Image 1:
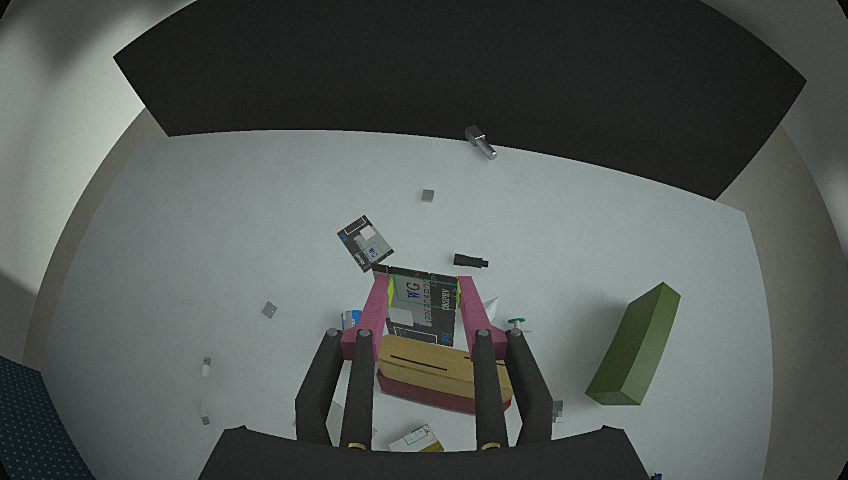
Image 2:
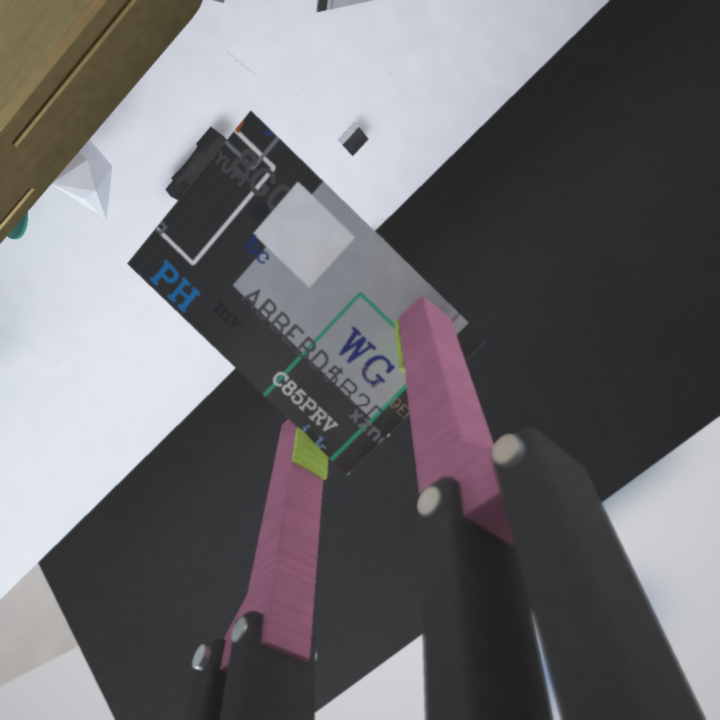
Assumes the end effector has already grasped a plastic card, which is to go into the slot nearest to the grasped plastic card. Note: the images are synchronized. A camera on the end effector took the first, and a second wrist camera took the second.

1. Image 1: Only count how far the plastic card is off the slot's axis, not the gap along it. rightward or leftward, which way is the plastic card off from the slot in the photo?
rightward
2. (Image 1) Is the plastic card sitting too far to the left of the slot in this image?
No
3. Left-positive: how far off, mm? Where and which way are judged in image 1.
-1.5 mm
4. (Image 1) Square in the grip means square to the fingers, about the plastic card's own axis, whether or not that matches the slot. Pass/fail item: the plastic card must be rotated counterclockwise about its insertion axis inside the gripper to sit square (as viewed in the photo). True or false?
True
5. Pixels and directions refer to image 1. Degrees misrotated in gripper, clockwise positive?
+14.7°
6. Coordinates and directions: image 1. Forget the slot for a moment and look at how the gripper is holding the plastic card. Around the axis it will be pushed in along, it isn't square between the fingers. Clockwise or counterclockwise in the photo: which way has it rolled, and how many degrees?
clockwise, 14.7 degrees
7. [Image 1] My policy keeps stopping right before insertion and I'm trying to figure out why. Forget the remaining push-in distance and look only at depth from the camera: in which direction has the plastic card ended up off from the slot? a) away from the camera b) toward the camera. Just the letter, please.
a
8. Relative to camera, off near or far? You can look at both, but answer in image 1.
Far
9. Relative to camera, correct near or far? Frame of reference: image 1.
Near
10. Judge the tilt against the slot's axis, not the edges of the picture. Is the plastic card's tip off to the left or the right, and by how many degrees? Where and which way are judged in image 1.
The right, 3.4°
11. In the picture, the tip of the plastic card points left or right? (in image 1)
right
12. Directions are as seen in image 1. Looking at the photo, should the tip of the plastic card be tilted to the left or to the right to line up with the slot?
To the left.
